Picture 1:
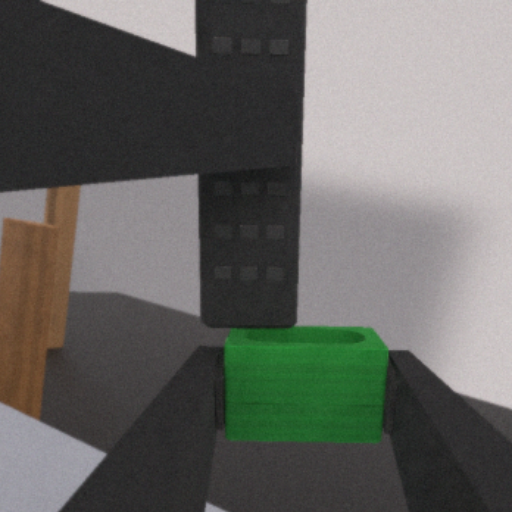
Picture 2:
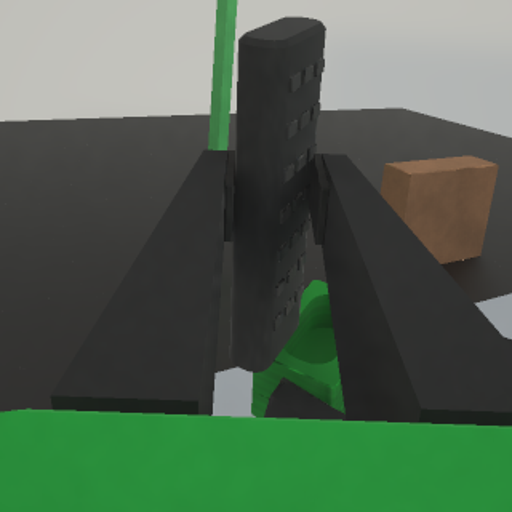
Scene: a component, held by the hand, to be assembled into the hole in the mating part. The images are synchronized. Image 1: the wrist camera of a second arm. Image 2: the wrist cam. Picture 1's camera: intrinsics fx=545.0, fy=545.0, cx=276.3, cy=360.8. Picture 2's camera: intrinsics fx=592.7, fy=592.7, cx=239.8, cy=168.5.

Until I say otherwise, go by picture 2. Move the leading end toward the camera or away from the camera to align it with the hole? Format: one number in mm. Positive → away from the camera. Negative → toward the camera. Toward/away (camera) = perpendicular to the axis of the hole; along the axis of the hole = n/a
10.7
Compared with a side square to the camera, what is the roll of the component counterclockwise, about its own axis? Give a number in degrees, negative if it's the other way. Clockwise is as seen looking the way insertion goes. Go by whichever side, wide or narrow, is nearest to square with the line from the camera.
-25
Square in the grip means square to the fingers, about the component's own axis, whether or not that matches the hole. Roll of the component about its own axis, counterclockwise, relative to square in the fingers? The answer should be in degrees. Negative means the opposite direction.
-28
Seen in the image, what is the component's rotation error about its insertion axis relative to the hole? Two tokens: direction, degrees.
anticlockwise 3
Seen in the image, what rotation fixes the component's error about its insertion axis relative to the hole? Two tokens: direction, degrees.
clockwise 3
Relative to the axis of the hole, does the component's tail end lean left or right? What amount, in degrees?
0°
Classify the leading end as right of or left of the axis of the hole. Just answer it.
Left
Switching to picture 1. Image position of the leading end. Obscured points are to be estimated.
(248, 325)
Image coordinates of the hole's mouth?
(304, 335)
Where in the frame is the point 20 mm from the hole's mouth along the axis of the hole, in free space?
(306, 267)
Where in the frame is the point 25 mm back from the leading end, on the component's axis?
(249, 244)
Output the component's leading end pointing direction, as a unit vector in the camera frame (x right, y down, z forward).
[-0.02, 0.96, 0.27]
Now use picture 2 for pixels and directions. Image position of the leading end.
(265, 341)
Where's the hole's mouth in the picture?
(323, 326)
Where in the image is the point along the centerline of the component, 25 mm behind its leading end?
(269, 277)
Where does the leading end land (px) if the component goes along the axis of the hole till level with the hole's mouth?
(265, 342)
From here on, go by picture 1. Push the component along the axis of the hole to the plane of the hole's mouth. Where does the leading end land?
(248, 325)
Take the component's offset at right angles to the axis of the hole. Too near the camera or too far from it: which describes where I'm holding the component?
Too far from it.
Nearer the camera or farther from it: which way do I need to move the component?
Nearer the camera.
